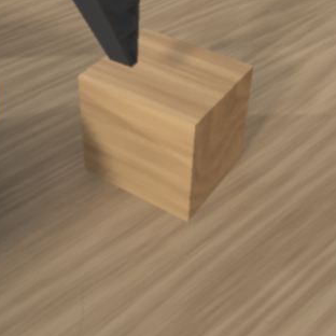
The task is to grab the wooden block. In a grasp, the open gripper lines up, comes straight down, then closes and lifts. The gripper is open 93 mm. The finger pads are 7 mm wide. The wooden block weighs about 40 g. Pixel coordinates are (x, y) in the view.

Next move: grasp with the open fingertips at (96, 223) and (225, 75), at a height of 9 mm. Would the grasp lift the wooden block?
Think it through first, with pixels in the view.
Way in: clear.
The fingers overlap it by 31 mm from their tips.
Width at the pads: 37 mm
Once gripped, the pads press on it head-on.
Weight: about 40 g
Center of mass: (165, 120), 0 mm horizontally from the middle of where it's gripped
The pads can hold that.
Answer: Yes.
